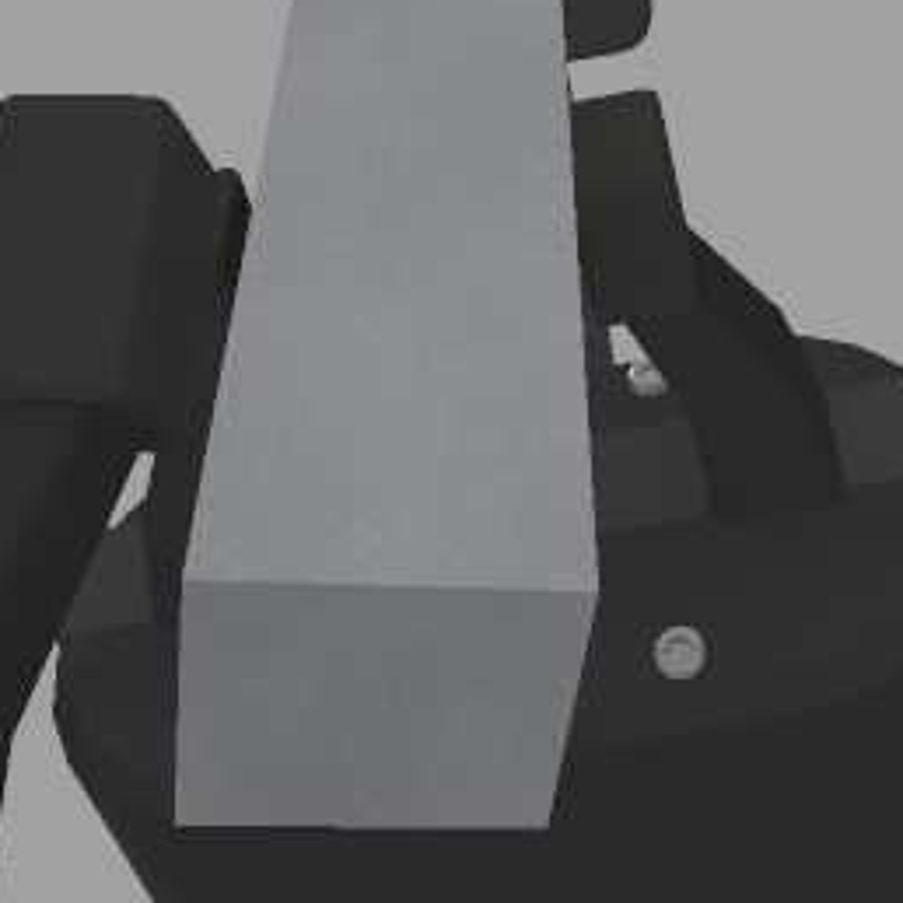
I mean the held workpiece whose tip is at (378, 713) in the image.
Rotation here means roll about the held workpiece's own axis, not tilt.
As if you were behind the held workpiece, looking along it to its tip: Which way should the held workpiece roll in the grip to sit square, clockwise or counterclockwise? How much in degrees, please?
19° clockwise
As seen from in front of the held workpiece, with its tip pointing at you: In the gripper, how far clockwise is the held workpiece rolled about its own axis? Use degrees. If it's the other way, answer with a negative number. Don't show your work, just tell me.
+19
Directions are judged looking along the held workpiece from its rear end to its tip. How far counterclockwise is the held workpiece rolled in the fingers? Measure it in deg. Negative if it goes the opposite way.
+19
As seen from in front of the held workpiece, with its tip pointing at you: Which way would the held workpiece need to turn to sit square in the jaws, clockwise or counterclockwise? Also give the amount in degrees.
19° counterclockwise
